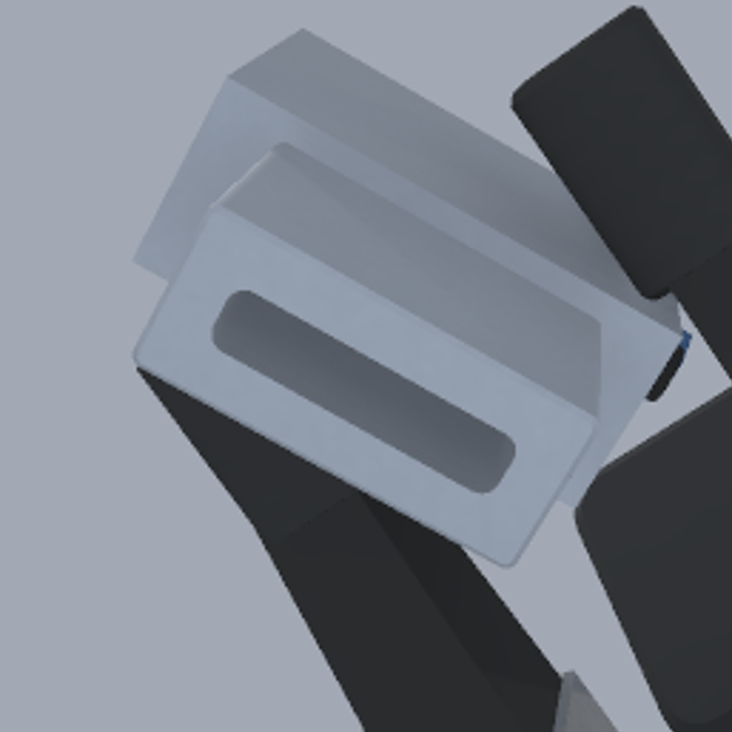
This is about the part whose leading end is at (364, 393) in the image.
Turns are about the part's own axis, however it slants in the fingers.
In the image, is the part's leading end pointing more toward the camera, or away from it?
toward
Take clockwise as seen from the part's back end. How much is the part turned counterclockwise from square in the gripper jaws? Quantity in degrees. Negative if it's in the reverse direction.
-25
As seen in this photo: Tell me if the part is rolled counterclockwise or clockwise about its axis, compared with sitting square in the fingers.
counterclockwise
